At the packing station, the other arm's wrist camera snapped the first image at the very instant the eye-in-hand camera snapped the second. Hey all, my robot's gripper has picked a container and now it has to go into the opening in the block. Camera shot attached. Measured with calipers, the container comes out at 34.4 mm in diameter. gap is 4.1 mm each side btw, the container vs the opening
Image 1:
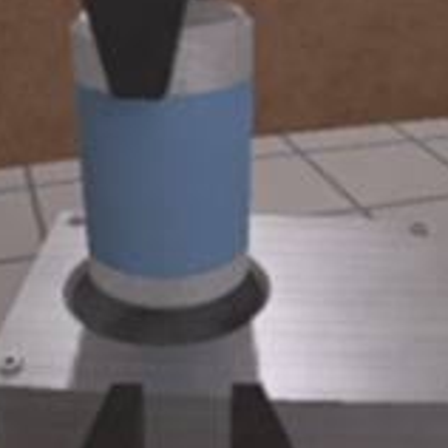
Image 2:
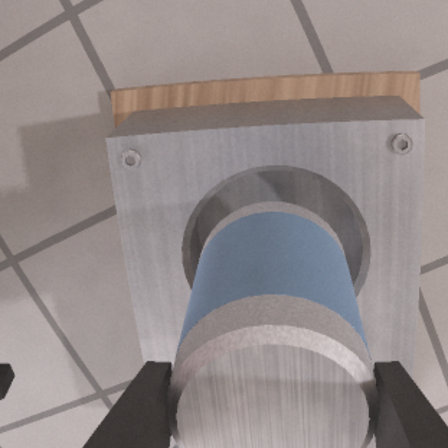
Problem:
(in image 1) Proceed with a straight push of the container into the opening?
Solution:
Yes. It's lined up and straight, so push it straight in.
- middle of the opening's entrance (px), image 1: [166, 285]
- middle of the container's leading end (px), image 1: [168, 270]
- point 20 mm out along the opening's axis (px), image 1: [164, 203]
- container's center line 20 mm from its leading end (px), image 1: [166, 186]
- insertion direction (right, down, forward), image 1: [0.02, 0.87, 0.49]
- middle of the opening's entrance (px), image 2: [276, 257]
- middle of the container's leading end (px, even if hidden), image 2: [272, 267]
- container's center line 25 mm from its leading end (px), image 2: [272, 322]
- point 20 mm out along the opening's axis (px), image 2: [276, 297]
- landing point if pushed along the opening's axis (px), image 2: [272, 260]
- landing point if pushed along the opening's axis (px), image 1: [169, 287]
